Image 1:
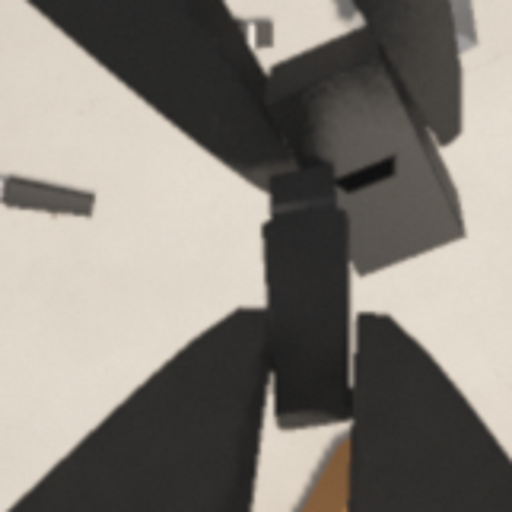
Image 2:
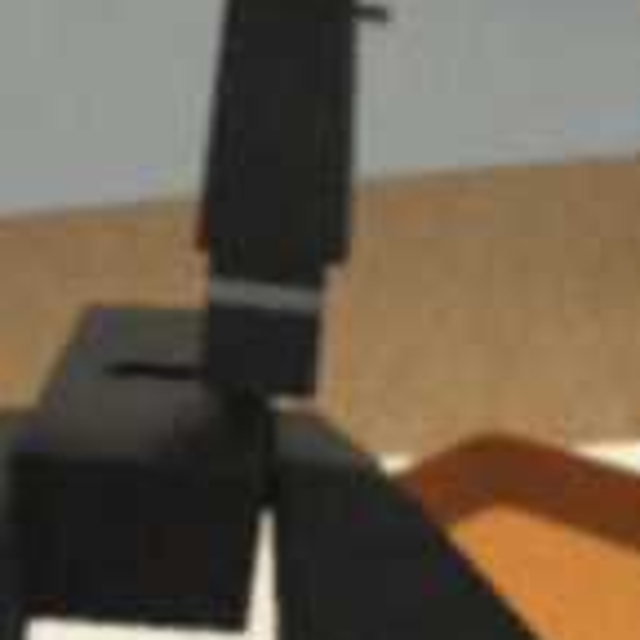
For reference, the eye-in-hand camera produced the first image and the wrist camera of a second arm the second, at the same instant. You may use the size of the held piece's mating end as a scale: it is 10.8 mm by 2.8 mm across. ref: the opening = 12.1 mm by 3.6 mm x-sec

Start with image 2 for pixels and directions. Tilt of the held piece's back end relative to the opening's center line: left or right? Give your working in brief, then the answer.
Tip at [261, 392]
30 mm back along its center line: [288, 49]
If it were straight, that would be at [270, 53]
The difference has a component of 20.5 px right
At about 11.82 px/mm, that's 20.5 / 11.82 = 1.7 mm
Its back end leans asin(1.7 / 30) = 3° that way, so its tip points left
Final answer: right
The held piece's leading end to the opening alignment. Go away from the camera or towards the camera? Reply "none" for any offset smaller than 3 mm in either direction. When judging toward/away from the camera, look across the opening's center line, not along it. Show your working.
Image 2: tip at [261, 392], opening at [163, 371]
Image 1: tip at [303, 175], opening at [367, 176]
Let g be the gap along the axis, d the offset away from image 2's camera, and s the offset to the right in image 2
s ≈ 8.9 mm
In image 2 it looks -1.8 mm out along the axis: 0.93 g + 0.38 d - 0.01 s = -1.8
In image 1 it looks -0.6 mm out along the axis: 0.48 g + 0.78 d + 0.4 s = -0.6
Solving: g = 0.5 mm, d = -5.6 mm
Final answer: away
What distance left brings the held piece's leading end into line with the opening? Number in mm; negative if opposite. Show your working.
Tip at [261, 392], opening at [163, 371]
Gap along the axis ≈ 0.5 mm
Pushed straight in, it lands at [261, 397]
Its miss has a component of 98.2 px right
Scale that way ≈ 11.08 px/mm
Offset = 98.2 / 11.08 = 8.9 mm
Final answer: 8.9
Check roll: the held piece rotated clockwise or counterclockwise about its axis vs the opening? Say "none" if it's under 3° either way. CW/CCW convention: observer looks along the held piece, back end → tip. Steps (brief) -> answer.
Across its tip, its midline runs from [208, 384] to [315, 399]
Matched to the opening, that would run from [205, 387] to [317, 397]
So it's rolled about 14° clockwise
Final answer: clockwise
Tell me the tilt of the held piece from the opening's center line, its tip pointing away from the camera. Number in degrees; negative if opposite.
-12
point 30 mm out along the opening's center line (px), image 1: [371, 278]
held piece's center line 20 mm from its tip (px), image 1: [306, 261]
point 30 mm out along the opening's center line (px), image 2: [165, 45]
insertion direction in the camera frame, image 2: [-0.01, 0.95, 0.33]
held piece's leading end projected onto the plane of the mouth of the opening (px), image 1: [303, 174]
